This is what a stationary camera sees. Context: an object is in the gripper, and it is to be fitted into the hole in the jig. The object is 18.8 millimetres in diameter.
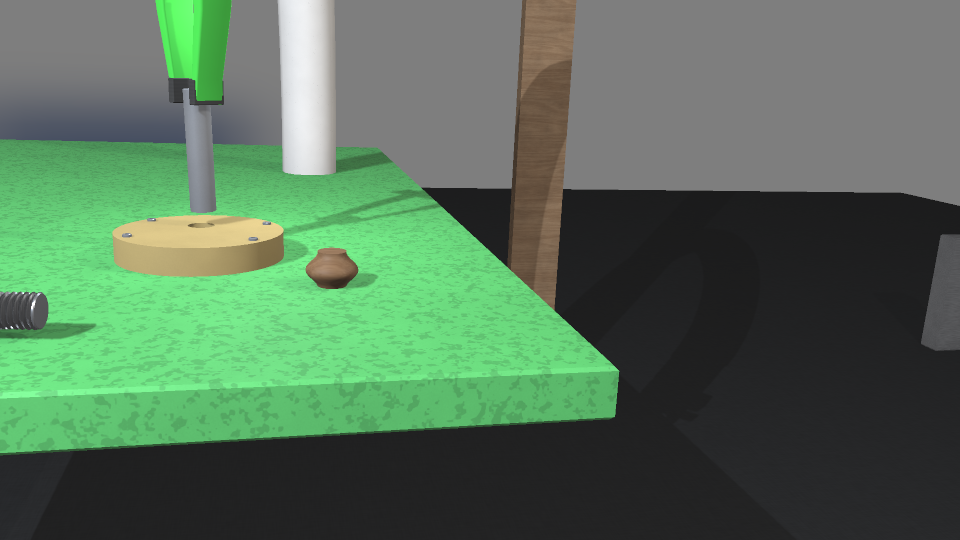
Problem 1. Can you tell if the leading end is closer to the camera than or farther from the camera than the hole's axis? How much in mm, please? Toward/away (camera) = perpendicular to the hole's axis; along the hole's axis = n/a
Can't tell exactly from this view: probably between 2 mm closer and 15 mm farther. I'd look again from closer, or from another side.

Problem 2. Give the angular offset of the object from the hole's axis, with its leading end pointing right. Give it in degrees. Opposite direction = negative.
1.4

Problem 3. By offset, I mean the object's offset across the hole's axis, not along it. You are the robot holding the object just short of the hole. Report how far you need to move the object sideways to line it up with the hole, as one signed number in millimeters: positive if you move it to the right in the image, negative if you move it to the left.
-2 mm

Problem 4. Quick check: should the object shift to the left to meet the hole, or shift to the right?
It should shift to the left.

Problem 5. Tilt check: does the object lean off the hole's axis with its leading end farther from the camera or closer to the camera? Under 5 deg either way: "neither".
neither

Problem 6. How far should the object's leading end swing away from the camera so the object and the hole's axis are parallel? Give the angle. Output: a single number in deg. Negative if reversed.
-2.7

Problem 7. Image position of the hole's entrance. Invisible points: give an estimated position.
(201, 225)

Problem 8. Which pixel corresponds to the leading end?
(203, 210)

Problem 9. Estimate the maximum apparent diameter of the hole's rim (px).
27 px

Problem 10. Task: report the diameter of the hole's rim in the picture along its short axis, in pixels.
5 px

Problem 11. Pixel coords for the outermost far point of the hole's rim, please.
(201, 222)

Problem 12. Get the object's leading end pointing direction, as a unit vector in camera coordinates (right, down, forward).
[-0.04, 0.96, 0.29]

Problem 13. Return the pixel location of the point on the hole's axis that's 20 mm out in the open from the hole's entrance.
(200, 199)

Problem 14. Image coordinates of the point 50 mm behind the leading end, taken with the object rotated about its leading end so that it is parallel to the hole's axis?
(201, 143)

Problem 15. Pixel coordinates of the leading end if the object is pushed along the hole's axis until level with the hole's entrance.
(203, 224)
